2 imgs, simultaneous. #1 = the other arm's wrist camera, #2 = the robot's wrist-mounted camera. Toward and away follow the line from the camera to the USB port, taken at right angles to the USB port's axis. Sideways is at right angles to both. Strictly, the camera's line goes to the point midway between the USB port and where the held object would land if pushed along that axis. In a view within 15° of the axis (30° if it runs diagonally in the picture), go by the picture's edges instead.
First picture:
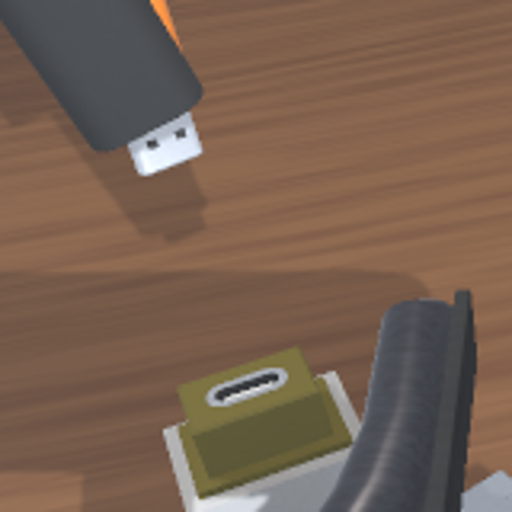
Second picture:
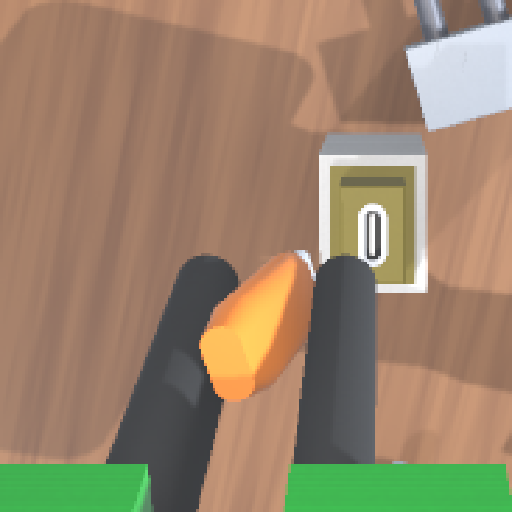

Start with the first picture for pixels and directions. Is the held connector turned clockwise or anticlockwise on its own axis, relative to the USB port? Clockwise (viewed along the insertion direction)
Anticlockwise
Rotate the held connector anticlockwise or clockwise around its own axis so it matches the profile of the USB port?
Clockwise
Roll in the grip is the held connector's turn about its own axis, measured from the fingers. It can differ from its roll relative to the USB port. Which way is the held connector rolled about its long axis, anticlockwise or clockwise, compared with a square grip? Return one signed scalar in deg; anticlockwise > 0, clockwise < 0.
19
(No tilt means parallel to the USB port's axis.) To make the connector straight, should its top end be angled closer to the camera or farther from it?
It should be angled closer to the camera.
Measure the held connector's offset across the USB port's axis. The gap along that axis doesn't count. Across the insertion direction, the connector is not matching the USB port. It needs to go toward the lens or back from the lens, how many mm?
Toward the lens, 8.8 mm.
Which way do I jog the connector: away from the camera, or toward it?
toward
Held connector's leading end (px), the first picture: (171,163)
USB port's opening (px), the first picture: (247,387)
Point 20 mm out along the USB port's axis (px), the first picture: (202,260)
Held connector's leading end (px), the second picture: (307,277)
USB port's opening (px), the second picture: (372,235)
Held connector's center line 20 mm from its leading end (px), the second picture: (267,320)
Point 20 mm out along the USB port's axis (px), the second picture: (371,265)
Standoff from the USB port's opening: 28.8 mm
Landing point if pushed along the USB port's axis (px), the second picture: (320,232)
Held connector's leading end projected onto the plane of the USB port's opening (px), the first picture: (236,349)
